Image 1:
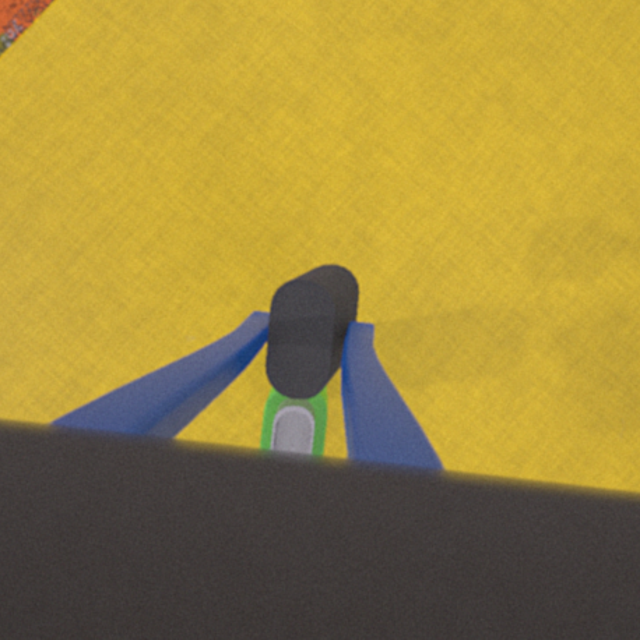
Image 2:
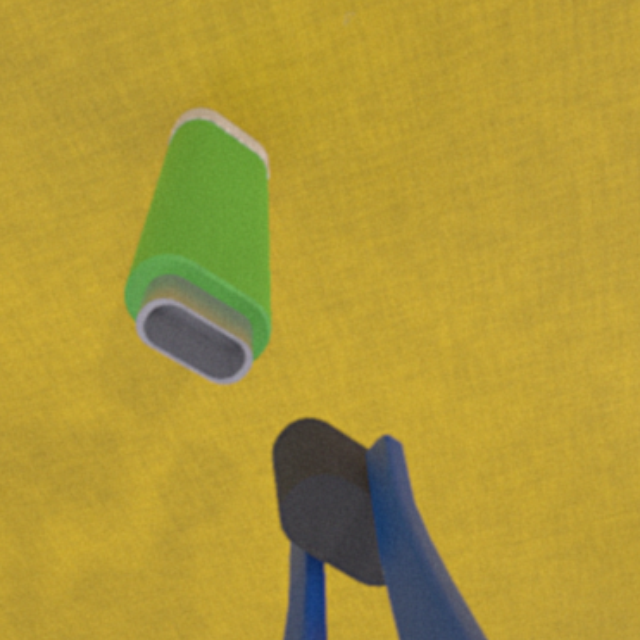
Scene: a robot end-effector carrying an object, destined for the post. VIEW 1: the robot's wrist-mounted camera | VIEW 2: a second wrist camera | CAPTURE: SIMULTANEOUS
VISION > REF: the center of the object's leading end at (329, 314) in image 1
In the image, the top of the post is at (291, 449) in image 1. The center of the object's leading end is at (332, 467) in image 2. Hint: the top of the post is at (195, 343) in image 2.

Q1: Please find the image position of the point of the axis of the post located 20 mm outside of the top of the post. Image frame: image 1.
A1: (286, 481)
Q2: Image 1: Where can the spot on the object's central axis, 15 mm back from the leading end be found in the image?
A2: (312, 329)
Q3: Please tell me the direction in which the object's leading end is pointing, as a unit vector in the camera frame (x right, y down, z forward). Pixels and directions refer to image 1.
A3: [0.20, -0.06, 0.98]
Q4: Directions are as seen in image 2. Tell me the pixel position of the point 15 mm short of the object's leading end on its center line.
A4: (344, 504)
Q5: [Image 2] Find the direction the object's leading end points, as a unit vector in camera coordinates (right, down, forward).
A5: [-0.08, -0.37, 0.93]
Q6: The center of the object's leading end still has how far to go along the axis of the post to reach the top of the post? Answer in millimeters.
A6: 4 mm
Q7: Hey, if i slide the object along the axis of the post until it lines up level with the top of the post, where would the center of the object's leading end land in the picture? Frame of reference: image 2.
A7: (331, 454)
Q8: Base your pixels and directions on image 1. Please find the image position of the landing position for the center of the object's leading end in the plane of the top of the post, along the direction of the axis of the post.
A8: (329, 312)
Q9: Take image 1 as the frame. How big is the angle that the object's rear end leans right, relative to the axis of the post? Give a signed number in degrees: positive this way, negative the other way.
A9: -14
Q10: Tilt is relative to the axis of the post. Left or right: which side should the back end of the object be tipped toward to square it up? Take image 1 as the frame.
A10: Right
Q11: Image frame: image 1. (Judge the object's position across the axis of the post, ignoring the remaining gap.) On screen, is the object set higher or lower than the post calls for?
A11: higher
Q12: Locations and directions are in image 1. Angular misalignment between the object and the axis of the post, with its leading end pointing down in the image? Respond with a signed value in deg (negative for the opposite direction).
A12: -6
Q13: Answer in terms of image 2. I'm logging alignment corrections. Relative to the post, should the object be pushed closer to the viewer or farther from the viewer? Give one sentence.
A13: It should be pushed closer to the viewer.
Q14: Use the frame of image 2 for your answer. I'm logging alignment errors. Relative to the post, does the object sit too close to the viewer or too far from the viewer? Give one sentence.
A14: It sits too far from the viewer.
